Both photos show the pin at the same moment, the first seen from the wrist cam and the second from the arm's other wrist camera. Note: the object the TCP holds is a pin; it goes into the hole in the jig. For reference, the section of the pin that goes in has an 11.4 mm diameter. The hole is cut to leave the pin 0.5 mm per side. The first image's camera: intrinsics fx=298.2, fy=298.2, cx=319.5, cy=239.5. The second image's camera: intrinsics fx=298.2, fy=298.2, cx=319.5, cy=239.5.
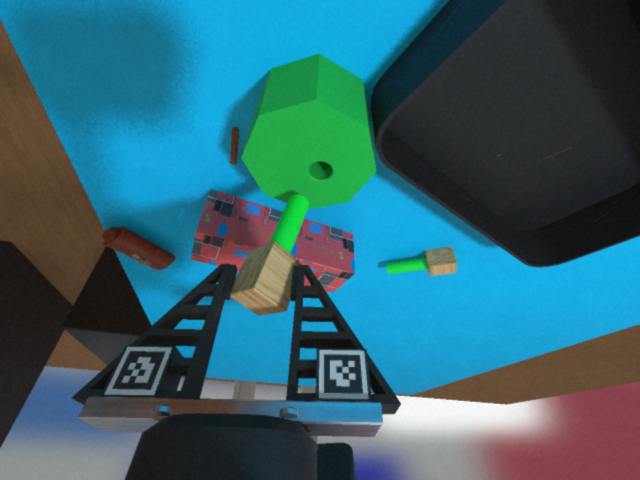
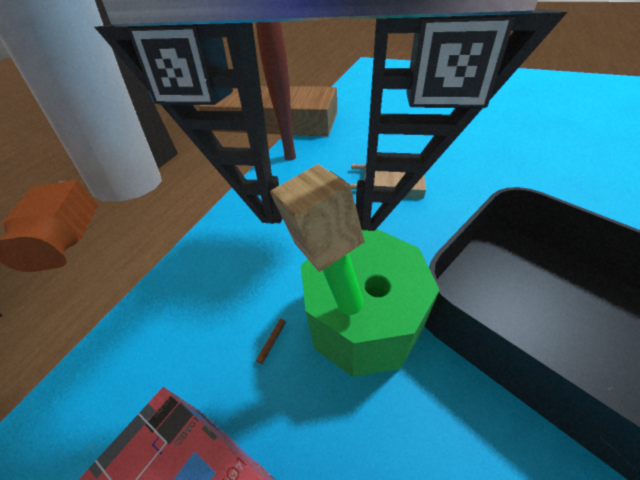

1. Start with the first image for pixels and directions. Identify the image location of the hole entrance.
(320, 171)

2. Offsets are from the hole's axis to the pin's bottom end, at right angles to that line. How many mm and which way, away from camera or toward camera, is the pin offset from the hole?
16.2 mm away from the camera.

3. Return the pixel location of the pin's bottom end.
(299, 202)

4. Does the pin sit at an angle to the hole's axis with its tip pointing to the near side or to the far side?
Far side

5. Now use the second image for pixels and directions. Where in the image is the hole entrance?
(377, 285)

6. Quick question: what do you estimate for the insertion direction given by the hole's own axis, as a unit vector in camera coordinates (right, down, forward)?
[0.07, 0.67, 0.74]

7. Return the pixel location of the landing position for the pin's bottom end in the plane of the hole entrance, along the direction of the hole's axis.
(350, 311)

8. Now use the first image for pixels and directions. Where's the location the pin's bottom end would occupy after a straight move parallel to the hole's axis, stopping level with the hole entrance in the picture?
(300, 192)

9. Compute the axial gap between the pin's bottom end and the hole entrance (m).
0.0074 m

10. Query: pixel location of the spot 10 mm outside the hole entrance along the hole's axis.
(320, 185)

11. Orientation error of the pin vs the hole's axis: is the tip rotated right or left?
Right

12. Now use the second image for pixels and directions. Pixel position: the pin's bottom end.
(350, 303)

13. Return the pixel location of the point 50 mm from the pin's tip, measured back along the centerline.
(319, 219)

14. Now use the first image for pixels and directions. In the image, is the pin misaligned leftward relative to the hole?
Yes

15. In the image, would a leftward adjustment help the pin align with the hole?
No

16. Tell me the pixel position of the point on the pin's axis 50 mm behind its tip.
(267, 278)
